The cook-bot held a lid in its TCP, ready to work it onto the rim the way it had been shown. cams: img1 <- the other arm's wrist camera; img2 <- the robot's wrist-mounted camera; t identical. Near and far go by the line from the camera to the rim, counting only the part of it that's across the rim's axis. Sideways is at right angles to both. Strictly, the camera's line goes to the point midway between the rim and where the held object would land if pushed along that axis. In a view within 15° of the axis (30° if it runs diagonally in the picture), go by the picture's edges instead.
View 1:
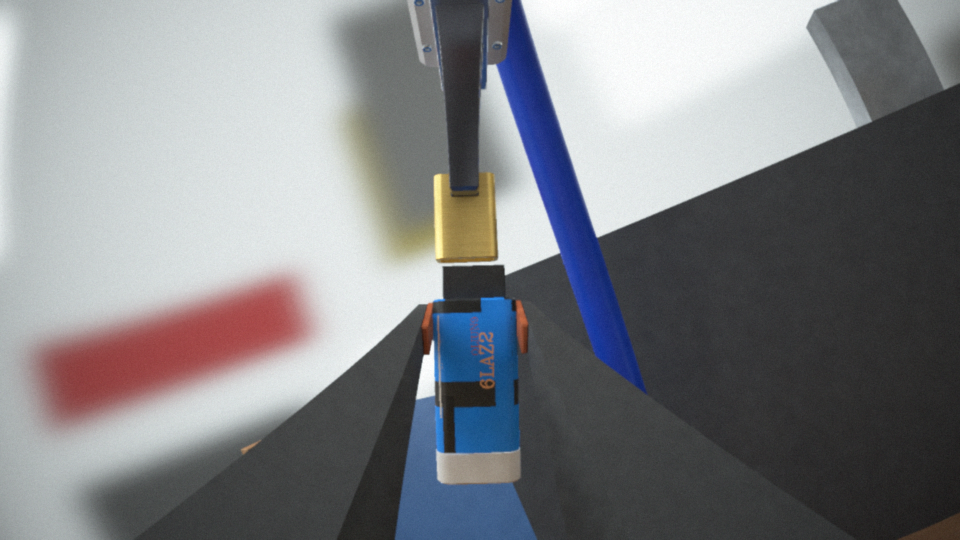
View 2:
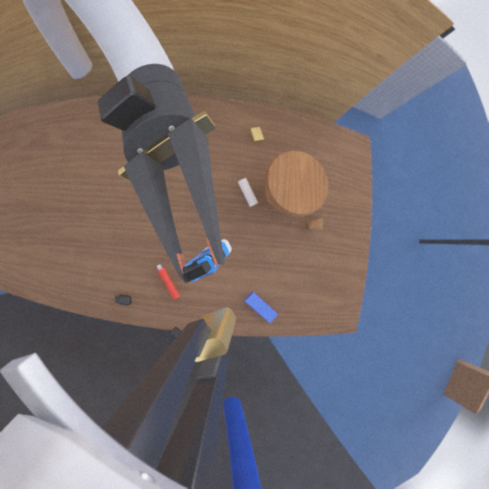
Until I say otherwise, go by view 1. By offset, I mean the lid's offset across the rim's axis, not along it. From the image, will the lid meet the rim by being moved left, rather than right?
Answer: No
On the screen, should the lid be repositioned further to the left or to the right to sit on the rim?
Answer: It should be repositioned further to the right.
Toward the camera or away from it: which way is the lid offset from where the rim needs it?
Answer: Away
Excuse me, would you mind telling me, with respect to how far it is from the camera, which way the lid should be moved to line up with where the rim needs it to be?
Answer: Nearer the camera
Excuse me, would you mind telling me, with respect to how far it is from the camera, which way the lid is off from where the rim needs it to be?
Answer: Too far from the camera
